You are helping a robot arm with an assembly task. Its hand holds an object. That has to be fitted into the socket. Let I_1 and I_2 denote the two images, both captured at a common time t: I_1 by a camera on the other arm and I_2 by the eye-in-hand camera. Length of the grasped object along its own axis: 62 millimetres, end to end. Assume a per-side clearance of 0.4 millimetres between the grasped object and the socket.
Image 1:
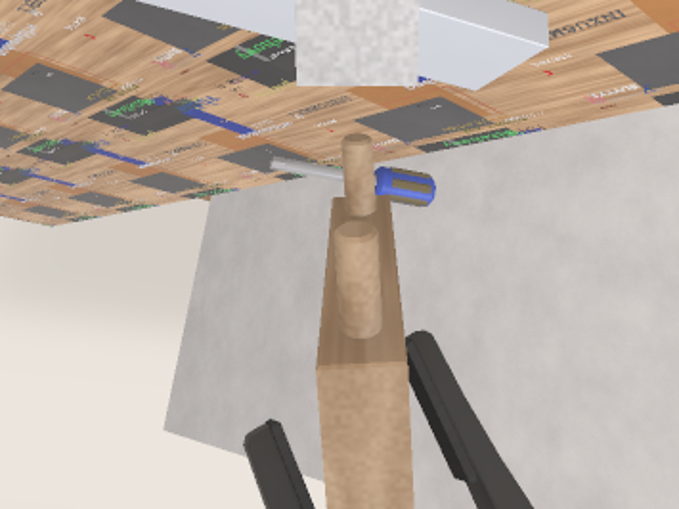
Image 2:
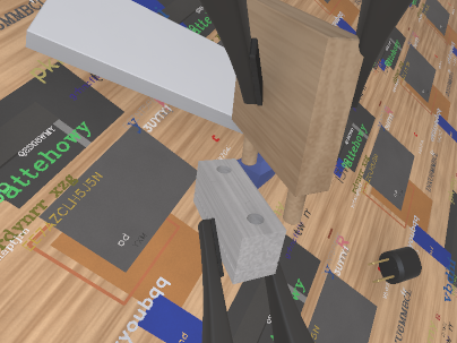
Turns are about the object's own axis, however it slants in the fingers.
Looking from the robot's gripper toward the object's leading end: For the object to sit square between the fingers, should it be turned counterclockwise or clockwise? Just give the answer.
Clockwise

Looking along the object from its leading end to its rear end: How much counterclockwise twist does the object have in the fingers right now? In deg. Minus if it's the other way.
-30

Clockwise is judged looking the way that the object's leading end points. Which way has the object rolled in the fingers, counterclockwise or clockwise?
Counterclockwise

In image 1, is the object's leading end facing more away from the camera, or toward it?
Toward

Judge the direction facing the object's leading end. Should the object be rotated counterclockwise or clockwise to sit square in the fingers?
Counterclockwise
